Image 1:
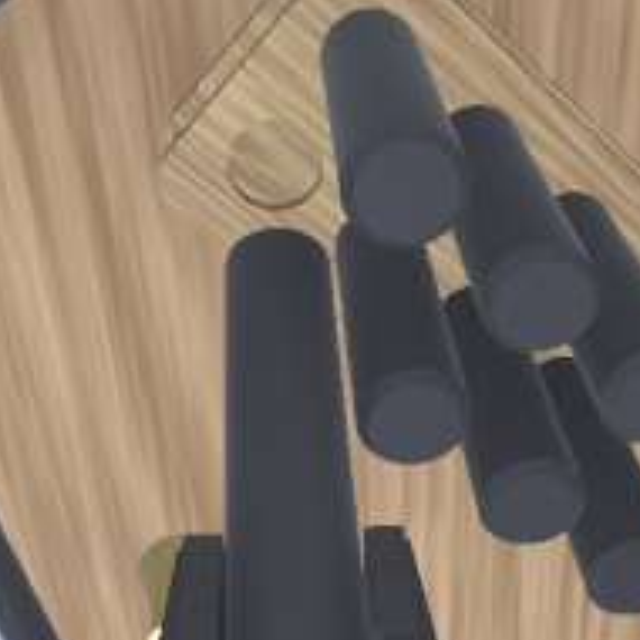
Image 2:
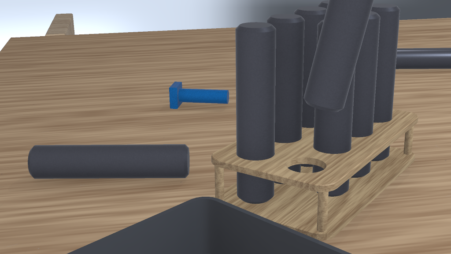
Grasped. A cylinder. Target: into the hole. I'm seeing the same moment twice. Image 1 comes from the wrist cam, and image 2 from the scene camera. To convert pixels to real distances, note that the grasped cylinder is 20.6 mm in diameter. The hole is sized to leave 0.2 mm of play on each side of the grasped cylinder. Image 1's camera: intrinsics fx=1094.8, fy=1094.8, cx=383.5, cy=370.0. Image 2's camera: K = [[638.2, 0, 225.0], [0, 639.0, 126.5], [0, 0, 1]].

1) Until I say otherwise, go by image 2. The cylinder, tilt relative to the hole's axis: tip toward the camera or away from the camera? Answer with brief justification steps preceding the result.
If it were straight, the cylinder would be seen about 73° from end-on
It's seen about 78° from end-on
Its back end leans 78 - 73 = 5° away from the camera, so its tip points toward the camera
Answer: Toward

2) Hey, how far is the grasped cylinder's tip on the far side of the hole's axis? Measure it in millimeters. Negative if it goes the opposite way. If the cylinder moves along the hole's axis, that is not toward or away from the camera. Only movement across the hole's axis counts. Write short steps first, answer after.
Image 2: tip at [322, 106], hole at [306, 165]
Image 1: tip at [277, 262], hole at [275, 166]
Let g be the gap along the axis, d the offset away from image 2's camera, and s the offset to the right in image 2
s ≈ 7.4 mm
In image 2 it looks 29.6 mm out along the axis: 0.92 g + 0.38 d = 29.6
In image 1 it looks 0.0 mm across the axis (right is positive): 0.97 d - 0.24 s = 0.0
Solving: g = 31.4 mm, d = 1.8 mm
Answer: 1.8

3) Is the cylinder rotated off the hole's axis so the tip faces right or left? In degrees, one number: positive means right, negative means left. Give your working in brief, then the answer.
Tip at [322, 106]
50 mm back along its center line: [349, 7]
If it were straight, that would be at [326, 5]
The difference has a component of 23.2 px right
At about 2.12 px/mm, that's 23.2 / 2.12 = 10.9 mm
Its back end leans asin(10.9 / 50) = 13° that way, so its tip points left
Answer: -13

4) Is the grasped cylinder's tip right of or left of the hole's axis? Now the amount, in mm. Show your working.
Tip at [322, 106], hole at [306, 165]
Gap along the axis ≈ 31.3 mm
Pushed straight in, it lands at [320, 164]
Its miss has a component of 14.4 px right
Scale that way ≈ 1.95 px/mm
Offset = 14.4 / 1.95 = 7.4 mm
Answer: Right, 7.4 mm
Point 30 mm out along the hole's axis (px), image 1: [276, 224]
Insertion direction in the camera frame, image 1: [-0.09, -0.53, 0.84]
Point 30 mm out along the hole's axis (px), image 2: [307, 109]
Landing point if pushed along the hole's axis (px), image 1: [276, 199]

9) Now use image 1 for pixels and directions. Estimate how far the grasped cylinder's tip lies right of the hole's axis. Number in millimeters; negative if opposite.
0.0
